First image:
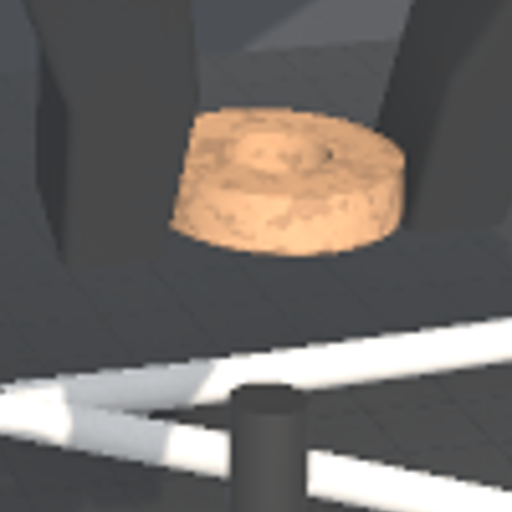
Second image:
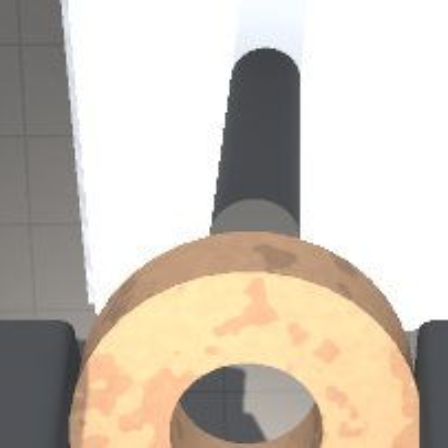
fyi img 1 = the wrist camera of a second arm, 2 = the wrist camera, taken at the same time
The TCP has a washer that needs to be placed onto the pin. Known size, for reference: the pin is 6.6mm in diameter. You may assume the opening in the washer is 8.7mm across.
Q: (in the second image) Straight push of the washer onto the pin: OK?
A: Yes. It's lined up and straight, so guide it straight on.
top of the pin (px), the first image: (268, 397)
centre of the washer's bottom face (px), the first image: (274, 208)
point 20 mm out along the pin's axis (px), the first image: (272, 164)
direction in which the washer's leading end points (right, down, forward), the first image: [0.00, 0.98, 0.21]
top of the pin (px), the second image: (254, 241)
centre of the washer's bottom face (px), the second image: (247, 380)
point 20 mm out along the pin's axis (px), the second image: (242, 417)
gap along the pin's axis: 16.3 mm
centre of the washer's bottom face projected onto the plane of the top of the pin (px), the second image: (256, 243)
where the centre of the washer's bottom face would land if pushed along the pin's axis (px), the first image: (271, 398)
